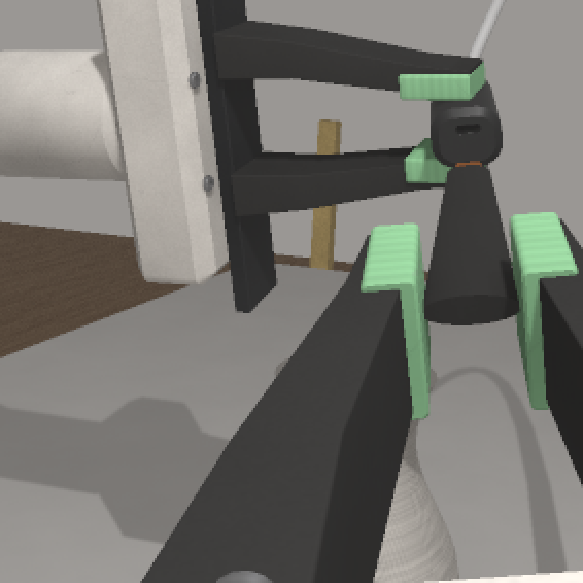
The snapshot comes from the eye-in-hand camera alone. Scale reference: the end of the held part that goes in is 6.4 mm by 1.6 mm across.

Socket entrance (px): (468, 129)
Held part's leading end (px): (468, 165)
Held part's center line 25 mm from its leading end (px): (469, 199)
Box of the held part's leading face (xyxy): [454, 161, 481, 169]
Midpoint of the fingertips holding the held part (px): (469, 281)
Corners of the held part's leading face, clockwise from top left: (454, 163), (481, 161), (481, 167), (455, 169)
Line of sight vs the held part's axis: 17 degrees
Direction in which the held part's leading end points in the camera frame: [0.03, -0.24, 0.97]
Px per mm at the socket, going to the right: 3.5
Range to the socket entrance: 25.4 cm
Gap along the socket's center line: 44.6 mm
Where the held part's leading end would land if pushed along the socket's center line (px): (462, 117)
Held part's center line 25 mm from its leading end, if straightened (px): (472, 201)
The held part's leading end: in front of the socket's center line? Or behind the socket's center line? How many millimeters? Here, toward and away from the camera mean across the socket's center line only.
3.6 mm in front
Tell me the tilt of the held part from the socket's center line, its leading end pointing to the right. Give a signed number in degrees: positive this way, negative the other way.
2
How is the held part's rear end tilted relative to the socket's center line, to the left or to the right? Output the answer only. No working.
Left
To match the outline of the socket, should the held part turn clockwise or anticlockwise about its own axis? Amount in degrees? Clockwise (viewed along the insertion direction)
0 degrees
